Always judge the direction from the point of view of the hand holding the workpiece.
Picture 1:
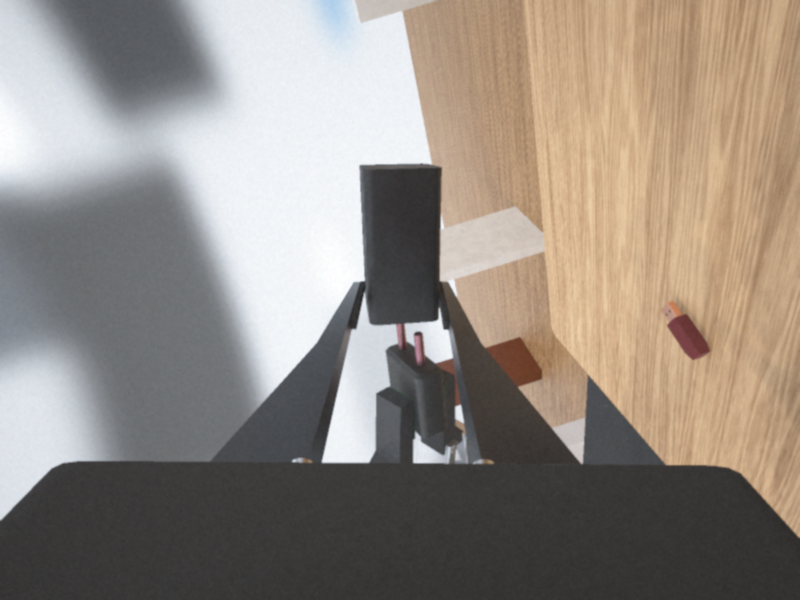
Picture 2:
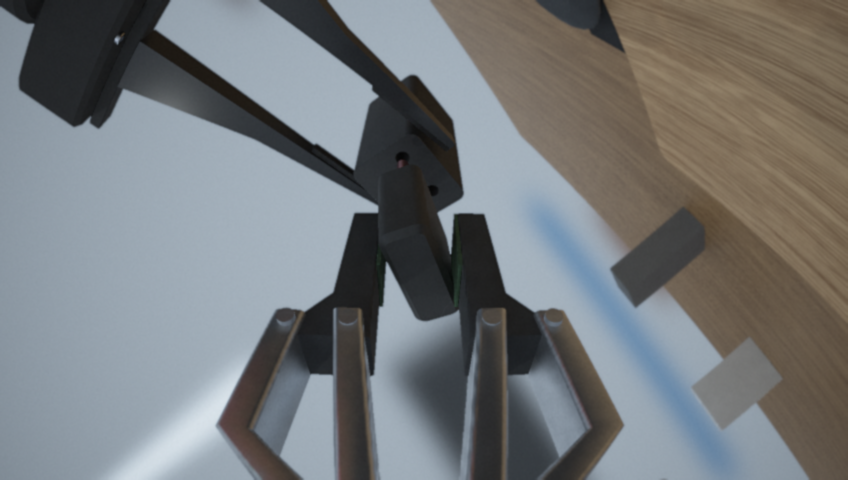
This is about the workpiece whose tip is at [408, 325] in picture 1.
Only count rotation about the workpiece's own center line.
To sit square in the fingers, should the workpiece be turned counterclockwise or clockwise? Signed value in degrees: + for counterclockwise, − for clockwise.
-18.8
